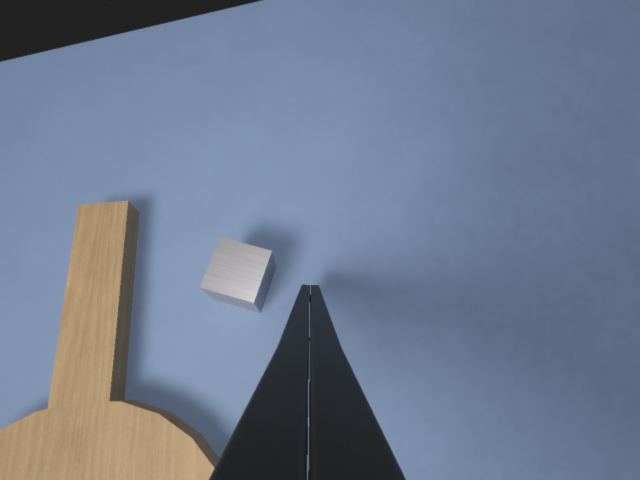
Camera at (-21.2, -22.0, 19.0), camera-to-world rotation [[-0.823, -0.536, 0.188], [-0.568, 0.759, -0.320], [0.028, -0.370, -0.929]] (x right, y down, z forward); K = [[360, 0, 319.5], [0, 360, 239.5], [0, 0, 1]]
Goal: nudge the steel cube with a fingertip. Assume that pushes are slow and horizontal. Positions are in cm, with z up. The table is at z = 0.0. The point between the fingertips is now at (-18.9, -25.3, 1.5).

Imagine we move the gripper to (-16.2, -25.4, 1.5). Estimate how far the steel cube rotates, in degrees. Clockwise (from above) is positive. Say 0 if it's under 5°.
-11

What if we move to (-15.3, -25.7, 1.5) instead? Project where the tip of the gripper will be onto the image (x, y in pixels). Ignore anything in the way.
(257, 250)

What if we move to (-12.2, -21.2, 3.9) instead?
(126, 271)

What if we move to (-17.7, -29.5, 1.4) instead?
(337, 220)
